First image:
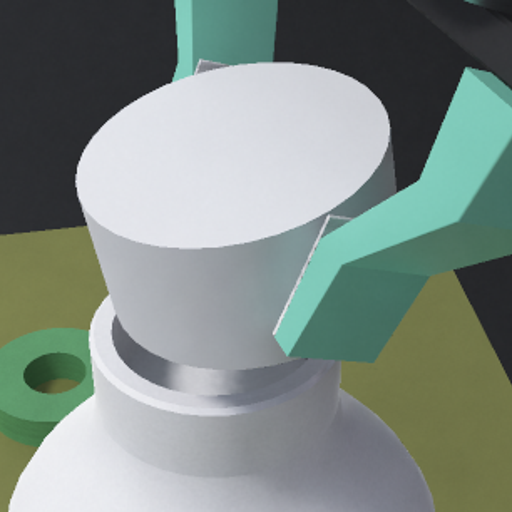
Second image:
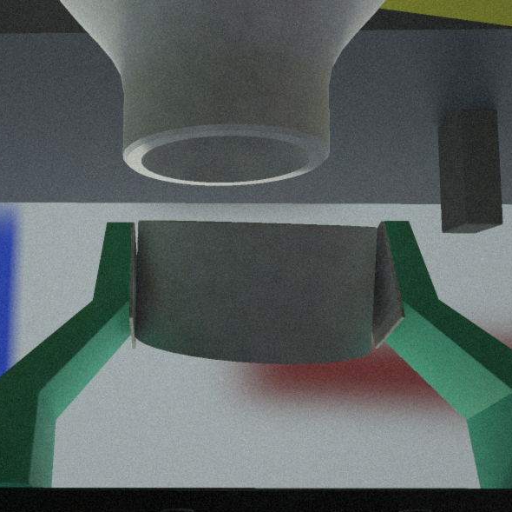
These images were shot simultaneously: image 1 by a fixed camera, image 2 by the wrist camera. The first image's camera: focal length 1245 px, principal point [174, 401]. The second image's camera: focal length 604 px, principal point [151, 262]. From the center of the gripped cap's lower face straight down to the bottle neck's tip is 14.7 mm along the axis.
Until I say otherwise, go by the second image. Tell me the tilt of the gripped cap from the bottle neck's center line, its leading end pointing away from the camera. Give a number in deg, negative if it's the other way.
-10
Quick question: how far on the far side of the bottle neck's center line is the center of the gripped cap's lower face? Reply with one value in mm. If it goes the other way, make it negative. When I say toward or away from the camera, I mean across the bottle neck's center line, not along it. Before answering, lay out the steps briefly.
The second image: leading end at [253, 223], bottle neck at [224, 162]
The first image: leading end at [254, 269], bottle neck at [215, 326]
Let g be the gap along the axis, d the offset away from the second image's camera, and s the offset to the right in the second image
s ≈ 6.3 mm
In the second image it looks 12.9 mm out along the axis: 0.96 g + 0.27 d - 0.01 s = 12.9
In the first image it looks 6.9 mm across the axis (right is positive): -0.88 d + 0.47 s = 6.9
Solving: g = 14.8 mm, d = -4.5 mm
So: -4.5
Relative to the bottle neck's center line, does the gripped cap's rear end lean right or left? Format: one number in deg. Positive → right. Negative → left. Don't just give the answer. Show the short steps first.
Leading end at [253, 223]
20 mm back along its center line: [250, 318]
If it were straight, that would be at [254, 319]
The difference has a component of 4.0 px left
At about 4.82 px/mm, that's 4.0 / 4.82 = 0.8 mm
Its rear end leans asin(0.8 / 20) = 2° that way, so its leading end points right
So: -2
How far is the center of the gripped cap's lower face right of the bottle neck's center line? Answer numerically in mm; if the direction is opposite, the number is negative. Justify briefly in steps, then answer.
Leading end at [253, 223], bottle neck at [224, 162]
Gap along the axis ≈ 14.7 mm
Pushed straight on, it lands at [253, 155]
Its miss has a component of 29.3 px right
Scale that way ≈ 4.63 px/mm
Offset = 29.3 / 4.63 = 6.3 mm
So: 6.3
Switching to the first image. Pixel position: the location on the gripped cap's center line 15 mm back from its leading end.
[239, 196]
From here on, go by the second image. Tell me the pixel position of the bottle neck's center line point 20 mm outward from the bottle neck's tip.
[224, 251]
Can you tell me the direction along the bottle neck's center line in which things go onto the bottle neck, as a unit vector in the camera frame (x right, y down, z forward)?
[0.01, -0.99, 0.11]
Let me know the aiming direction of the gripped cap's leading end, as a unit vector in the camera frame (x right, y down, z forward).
[0.03, -1.00, -0.06]
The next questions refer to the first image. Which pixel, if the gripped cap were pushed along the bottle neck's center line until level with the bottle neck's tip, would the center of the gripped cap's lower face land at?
[254, 337]
